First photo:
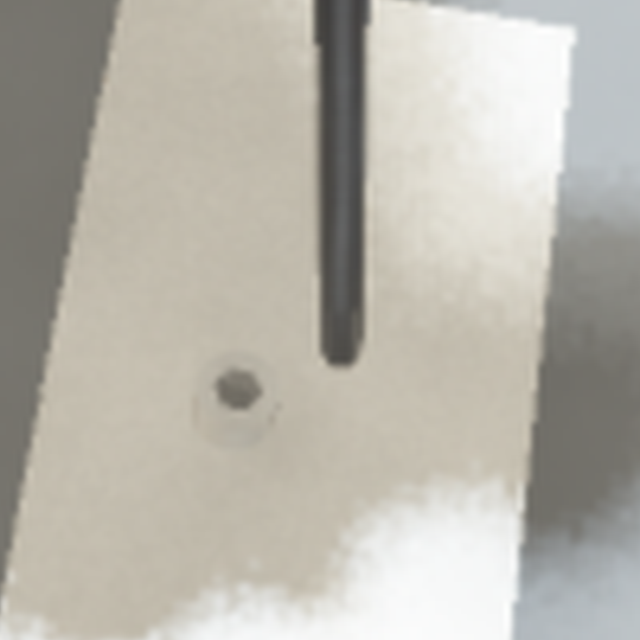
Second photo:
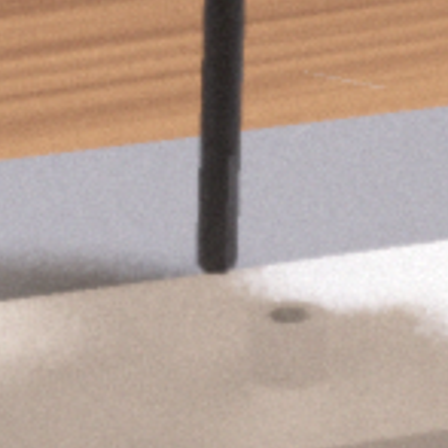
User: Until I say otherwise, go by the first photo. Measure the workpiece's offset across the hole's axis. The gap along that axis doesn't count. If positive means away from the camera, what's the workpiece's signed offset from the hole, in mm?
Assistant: +4.3 mm
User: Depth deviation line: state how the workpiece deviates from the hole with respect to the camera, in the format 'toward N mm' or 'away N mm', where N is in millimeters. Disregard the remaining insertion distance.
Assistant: away 4.3 mm
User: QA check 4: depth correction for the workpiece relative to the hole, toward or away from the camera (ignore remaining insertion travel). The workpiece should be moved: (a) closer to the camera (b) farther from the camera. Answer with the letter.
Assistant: a
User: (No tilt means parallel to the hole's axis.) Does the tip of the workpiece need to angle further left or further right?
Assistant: Further left
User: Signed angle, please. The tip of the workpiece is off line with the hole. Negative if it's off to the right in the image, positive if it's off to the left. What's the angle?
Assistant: -7°
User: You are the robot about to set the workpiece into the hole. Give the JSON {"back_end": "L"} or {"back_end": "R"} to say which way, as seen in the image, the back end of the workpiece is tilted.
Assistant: {"back_end": "L"}
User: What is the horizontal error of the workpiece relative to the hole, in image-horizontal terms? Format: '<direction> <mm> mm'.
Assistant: right 6.2 mm
